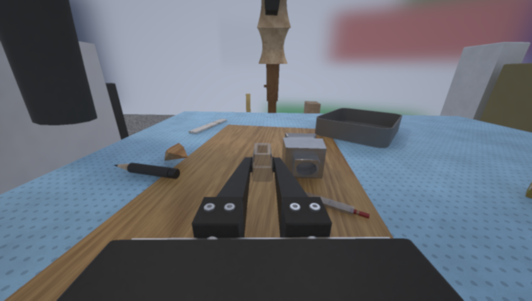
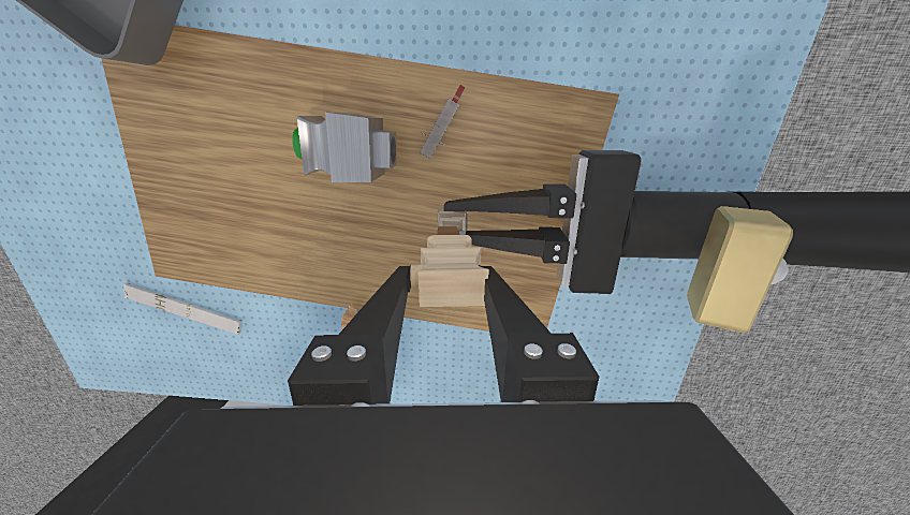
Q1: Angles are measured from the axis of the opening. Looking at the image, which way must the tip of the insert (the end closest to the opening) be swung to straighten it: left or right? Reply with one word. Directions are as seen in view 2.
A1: right

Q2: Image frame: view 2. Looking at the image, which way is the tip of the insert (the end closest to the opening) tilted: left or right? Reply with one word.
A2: left

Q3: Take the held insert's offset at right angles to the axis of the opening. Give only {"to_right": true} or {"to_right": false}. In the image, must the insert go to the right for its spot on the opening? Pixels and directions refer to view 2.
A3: {"to_right": true}

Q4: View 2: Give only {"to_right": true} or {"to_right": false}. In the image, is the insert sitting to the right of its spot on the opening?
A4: {"to_right": false}

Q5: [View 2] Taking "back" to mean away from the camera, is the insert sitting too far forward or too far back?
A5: too far forward

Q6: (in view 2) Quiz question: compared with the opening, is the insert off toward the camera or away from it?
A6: Toward it

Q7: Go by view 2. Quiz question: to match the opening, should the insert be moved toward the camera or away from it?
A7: Away from it
